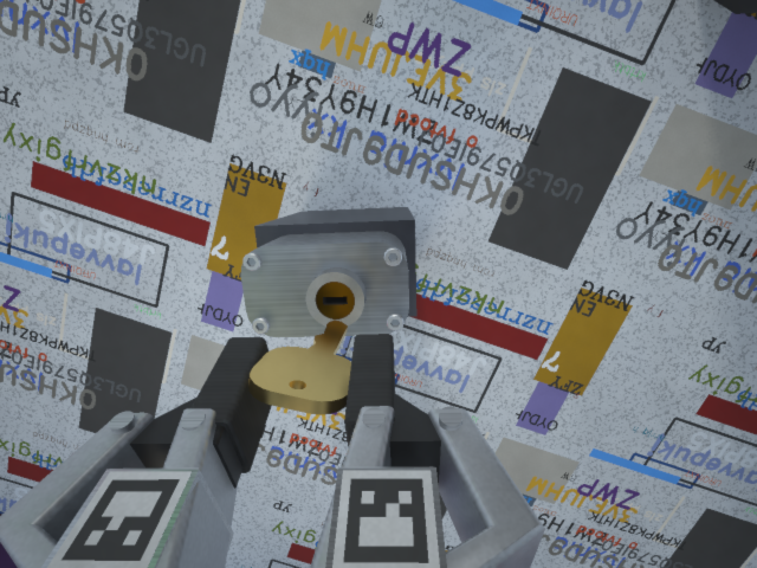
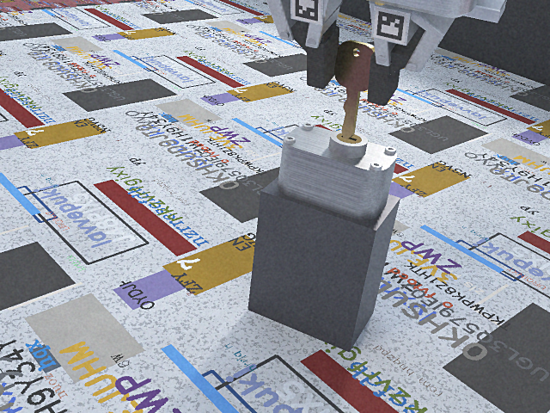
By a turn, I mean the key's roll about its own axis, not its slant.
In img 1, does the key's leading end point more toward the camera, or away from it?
away
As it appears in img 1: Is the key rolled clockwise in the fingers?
yes
